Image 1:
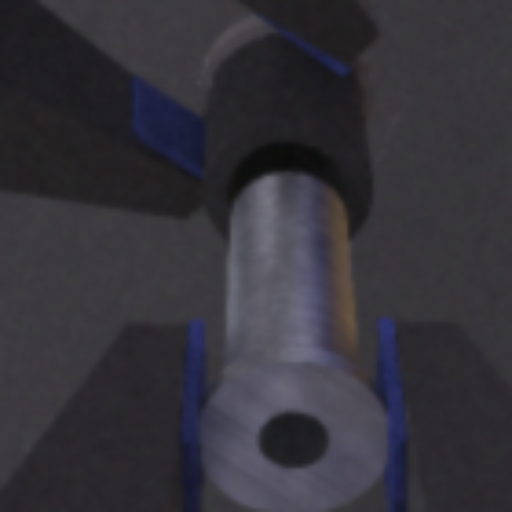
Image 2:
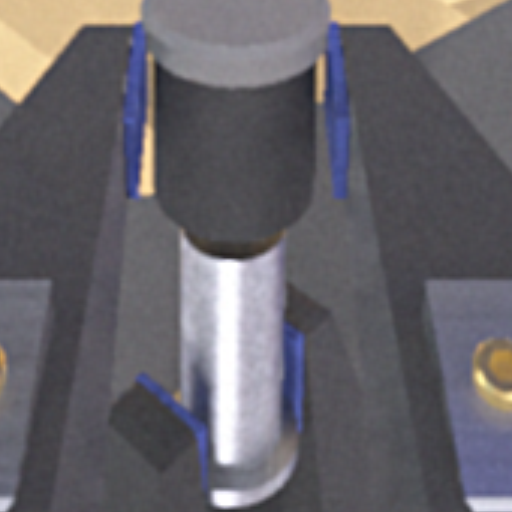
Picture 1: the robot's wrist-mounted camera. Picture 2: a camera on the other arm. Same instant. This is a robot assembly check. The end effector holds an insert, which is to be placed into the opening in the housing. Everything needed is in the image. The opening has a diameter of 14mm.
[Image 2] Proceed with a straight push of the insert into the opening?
Yes. It's lined up and straight, so slide it straight in.
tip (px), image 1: (288, 221)
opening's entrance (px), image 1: (288, 193)
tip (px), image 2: (233, 222)
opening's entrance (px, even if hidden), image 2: (233, 184)
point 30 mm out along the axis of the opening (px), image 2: (231, 381)
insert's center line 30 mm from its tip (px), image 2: (231, 416)
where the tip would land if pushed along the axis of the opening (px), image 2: (233, 184)
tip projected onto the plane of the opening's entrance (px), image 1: (288, 193)
